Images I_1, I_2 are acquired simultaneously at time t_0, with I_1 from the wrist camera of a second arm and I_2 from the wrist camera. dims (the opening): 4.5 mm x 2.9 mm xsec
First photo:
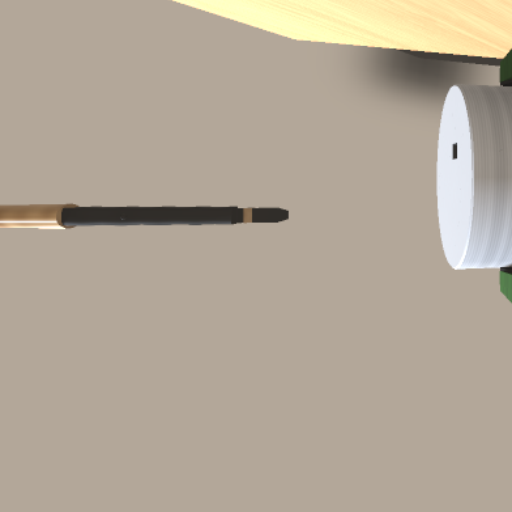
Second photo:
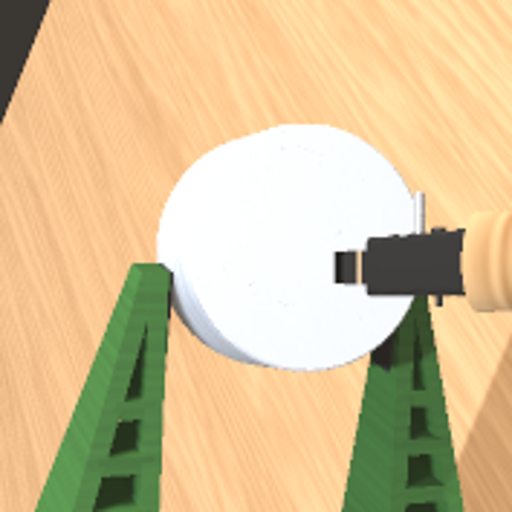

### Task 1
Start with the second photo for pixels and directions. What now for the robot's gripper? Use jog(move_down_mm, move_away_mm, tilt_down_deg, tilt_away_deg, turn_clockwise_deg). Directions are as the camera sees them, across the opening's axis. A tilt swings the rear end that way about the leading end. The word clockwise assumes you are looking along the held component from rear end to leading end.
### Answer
jog(-0.1, 11.5, 0, 0, 0)
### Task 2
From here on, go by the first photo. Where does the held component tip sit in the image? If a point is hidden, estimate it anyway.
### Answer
(288, 215)
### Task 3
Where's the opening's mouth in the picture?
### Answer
(454, 151)
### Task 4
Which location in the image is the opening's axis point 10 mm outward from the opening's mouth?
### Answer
(400, 150)
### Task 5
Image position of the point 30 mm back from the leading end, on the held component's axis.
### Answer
(87, 216)
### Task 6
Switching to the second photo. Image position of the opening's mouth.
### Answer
(343, 268)
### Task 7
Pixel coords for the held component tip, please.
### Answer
(348, 268)
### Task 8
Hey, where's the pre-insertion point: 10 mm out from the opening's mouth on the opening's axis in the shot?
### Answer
(372, 266)
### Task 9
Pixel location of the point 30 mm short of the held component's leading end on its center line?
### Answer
(467, 262)
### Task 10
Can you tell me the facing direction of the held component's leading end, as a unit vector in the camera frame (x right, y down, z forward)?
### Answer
[-0.52, 0.03, 0.85]
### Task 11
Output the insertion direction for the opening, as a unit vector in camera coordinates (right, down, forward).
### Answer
[-0.52, 0.02, 0.85]
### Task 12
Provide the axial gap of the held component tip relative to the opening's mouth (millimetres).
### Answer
29.2 mm
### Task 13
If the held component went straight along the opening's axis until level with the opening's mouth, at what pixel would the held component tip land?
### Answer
(265, 271)
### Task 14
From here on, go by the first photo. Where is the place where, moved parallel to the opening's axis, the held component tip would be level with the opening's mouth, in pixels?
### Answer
(455, 213)
